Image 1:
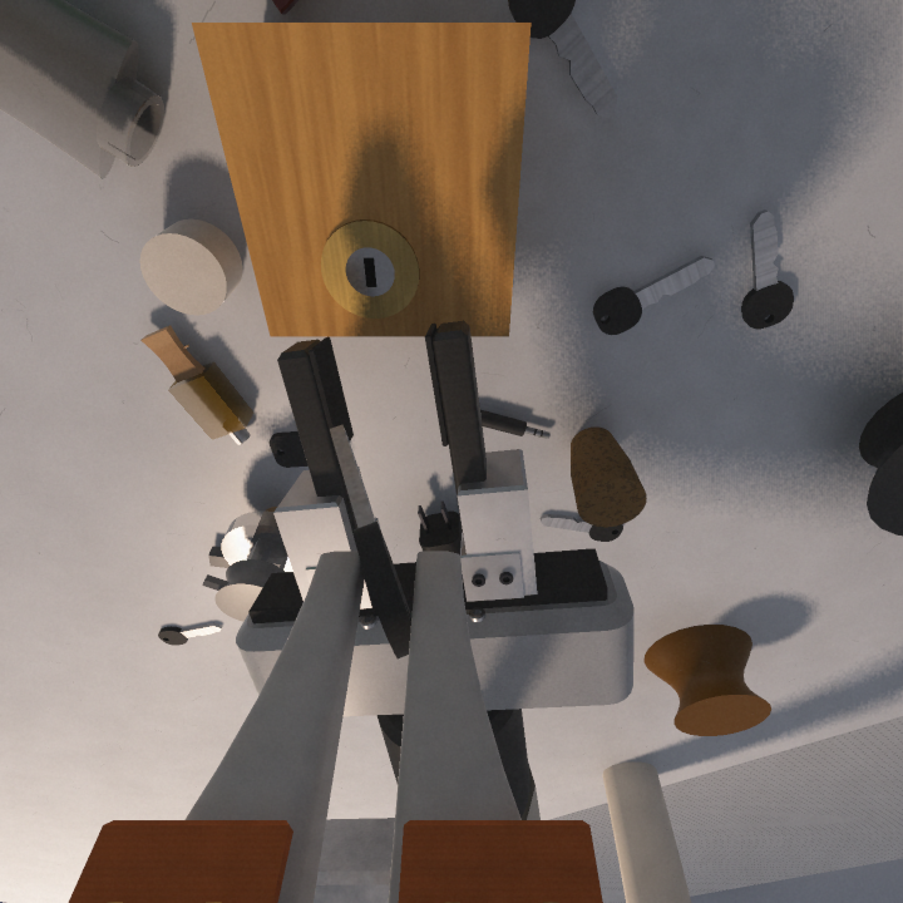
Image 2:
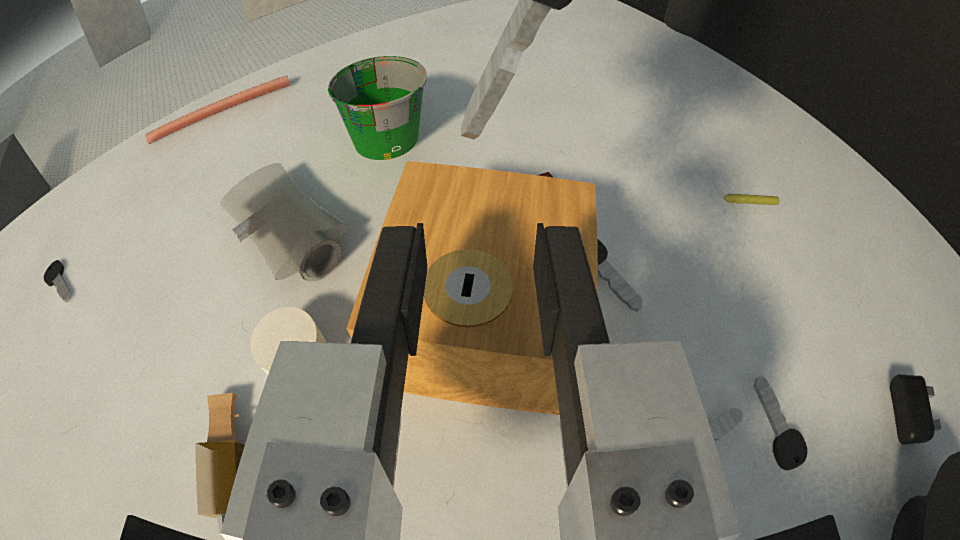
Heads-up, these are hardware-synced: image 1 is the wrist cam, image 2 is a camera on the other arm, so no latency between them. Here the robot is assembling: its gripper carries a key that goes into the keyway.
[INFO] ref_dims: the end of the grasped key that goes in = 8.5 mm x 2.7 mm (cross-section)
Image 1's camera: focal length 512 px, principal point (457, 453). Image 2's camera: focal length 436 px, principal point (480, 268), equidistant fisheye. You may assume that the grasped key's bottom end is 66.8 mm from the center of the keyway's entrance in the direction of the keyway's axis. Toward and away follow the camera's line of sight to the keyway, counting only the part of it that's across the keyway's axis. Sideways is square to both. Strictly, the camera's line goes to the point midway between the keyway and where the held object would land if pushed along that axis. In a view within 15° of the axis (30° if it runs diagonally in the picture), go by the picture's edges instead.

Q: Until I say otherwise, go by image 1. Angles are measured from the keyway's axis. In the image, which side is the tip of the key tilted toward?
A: Left
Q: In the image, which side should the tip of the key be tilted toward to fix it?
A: Right
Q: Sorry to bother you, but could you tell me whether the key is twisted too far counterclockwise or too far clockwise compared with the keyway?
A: Counterclockwise
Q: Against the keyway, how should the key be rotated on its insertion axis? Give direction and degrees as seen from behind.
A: Clockwise 8°
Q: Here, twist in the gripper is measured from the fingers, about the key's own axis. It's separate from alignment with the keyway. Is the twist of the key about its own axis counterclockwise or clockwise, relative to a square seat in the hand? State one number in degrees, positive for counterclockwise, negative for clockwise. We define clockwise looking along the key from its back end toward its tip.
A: 8
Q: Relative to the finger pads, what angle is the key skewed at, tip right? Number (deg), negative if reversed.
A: -20
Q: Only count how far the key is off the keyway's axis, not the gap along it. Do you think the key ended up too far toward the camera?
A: No
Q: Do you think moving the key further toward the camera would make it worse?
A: No
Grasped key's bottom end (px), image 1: (339, 433)
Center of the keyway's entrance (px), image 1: (370, 272)
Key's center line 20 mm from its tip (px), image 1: (360, 499)
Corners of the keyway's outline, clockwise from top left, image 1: (363, 257), (373, 257), (376, 287), (366, 287)
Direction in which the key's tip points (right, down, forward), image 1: [-0.35, -0.61, 0.71]
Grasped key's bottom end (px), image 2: (467, 133)
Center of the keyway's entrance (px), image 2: (467, 285)
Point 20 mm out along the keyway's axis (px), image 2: (467, 246)
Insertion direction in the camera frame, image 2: [-0.02, 0.57, 0.82]
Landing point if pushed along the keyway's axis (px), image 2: (467, 310)
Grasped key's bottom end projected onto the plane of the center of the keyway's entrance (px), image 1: (378, 302)
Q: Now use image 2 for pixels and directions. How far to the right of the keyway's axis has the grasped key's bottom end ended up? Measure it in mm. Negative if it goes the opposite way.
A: 0.0
